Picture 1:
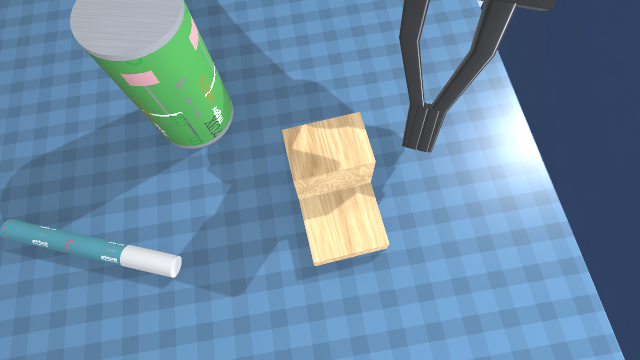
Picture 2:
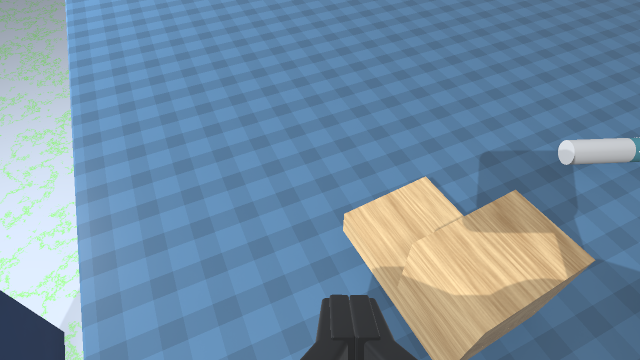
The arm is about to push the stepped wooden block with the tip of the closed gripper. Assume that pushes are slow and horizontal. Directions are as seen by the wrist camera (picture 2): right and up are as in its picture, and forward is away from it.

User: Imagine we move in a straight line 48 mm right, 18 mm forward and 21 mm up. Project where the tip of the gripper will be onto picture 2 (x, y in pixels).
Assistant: (458, 253)

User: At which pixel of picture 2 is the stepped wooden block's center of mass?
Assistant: (457, 268)

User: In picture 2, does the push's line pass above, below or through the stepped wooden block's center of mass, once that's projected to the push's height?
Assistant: Through it

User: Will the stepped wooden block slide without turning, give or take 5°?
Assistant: Yes
